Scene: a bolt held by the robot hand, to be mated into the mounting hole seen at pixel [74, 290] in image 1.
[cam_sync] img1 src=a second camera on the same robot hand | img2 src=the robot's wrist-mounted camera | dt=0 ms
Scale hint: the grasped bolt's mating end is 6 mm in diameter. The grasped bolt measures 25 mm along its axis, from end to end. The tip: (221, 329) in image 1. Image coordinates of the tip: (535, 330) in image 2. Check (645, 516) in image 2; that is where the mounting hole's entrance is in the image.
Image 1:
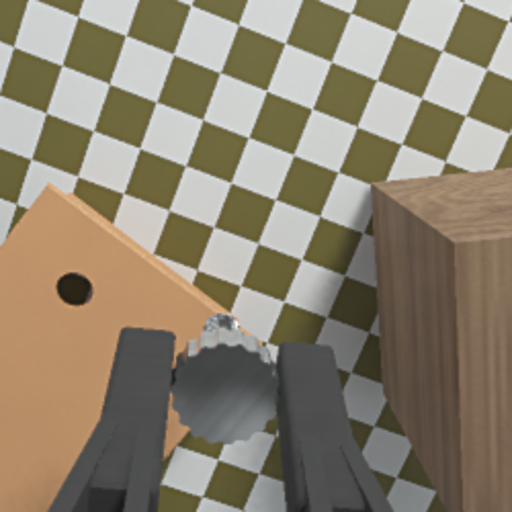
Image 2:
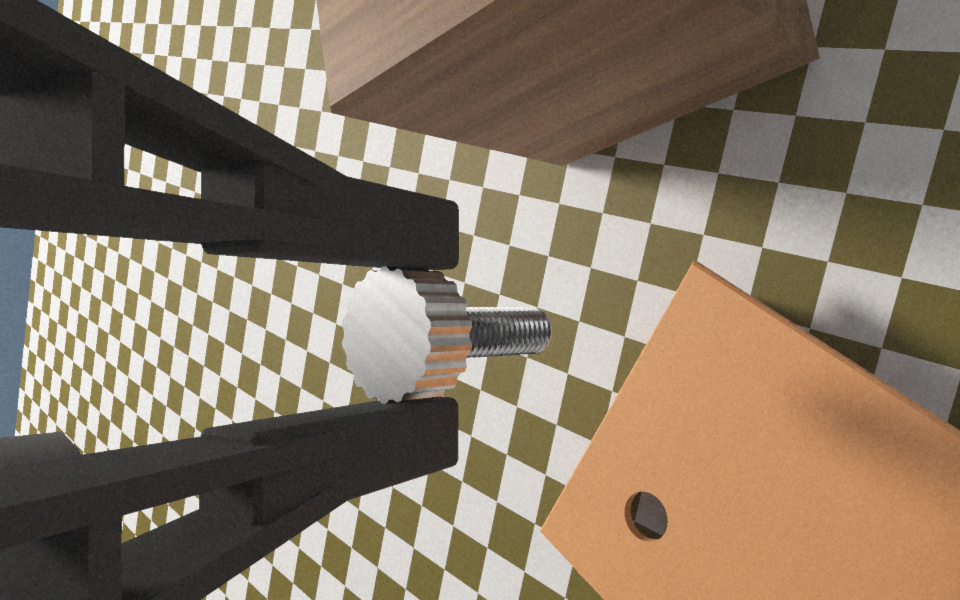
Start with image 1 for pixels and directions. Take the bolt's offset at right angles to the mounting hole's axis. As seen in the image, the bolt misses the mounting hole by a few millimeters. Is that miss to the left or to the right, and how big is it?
To the right, 26.7 mm
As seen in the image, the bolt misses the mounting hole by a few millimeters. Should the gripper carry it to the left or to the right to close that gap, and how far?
To the left, 26.7 mm
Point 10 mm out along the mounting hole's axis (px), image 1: (64, 306)
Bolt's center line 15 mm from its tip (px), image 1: (223, 364)
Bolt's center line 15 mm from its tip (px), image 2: (452, 333)
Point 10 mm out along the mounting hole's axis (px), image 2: (607, 530)
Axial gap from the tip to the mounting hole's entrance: 22.2 mm
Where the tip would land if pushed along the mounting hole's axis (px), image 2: (628, 328)
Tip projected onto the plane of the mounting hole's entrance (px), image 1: (219, 290)
